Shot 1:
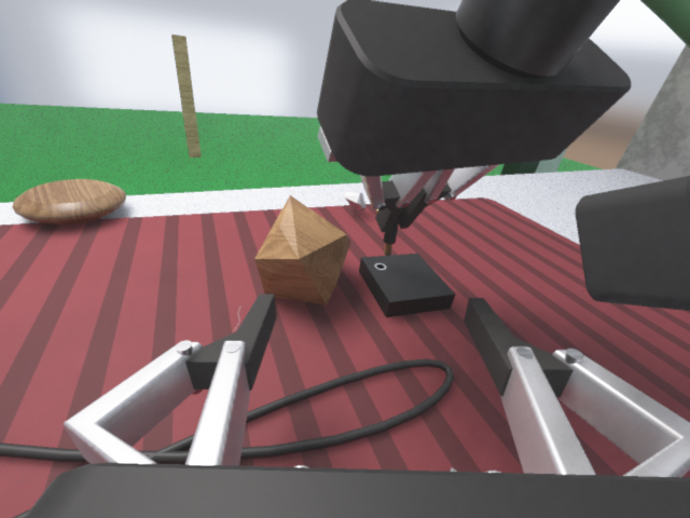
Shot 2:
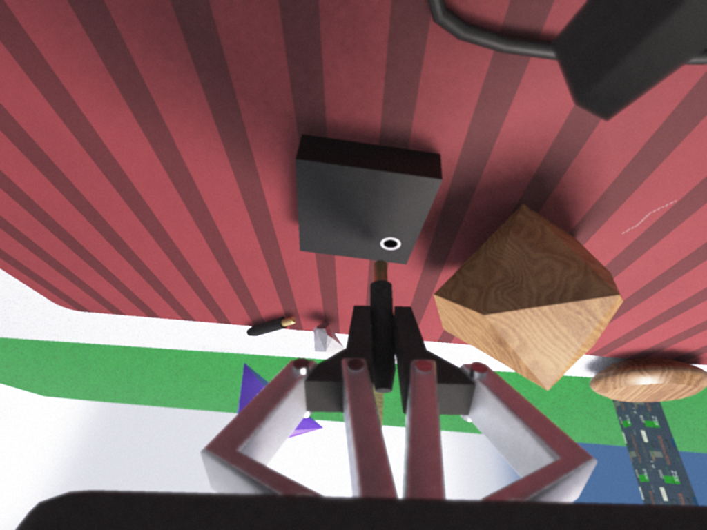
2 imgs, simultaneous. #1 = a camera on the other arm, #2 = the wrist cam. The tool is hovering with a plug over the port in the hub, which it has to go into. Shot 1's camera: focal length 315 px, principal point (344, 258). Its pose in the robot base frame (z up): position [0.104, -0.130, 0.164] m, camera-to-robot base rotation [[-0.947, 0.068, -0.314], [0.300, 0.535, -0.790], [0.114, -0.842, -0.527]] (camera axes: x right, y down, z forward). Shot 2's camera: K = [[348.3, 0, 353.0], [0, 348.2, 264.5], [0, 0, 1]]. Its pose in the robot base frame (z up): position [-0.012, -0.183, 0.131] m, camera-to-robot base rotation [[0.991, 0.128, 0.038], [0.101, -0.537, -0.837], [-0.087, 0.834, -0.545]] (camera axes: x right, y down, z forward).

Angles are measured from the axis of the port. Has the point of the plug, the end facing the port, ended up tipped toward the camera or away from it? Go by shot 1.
Away from it
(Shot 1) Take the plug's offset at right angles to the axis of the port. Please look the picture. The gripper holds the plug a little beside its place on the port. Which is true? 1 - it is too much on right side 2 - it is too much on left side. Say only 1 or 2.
1
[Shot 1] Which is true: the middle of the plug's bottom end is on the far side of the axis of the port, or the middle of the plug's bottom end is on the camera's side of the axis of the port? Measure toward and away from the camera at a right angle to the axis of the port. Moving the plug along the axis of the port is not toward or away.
Far side
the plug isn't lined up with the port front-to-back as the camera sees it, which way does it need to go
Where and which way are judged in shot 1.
forward, toward the camera
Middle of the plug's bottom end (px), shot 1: (387, 254)
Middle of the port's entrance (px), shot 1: (380, 266)
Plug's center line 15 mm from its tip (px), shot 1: (390, 236)
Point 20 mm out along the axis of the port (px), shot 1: (385, 242)
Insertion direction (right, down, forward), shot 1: [-0.11, 0.84, 0.53]
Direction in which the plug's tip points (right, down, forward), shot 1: [-0.06, 0.83, 0.56]
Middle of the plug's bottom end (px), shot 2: (380, 262)
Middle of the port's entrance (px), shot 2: (390, 243)
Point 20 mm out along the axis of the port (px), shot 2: (389, 284)
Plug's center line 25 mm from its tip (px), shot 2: (381, 318)
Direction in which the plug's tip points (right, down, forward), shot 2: [0.02, -0.83, 0.56]
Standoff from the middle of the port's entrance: 0.010 m
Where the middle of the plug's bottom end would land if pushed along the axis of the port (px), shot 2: (381, 243)
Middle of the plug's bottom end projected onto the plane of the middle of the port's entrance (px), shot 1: (384, 265)
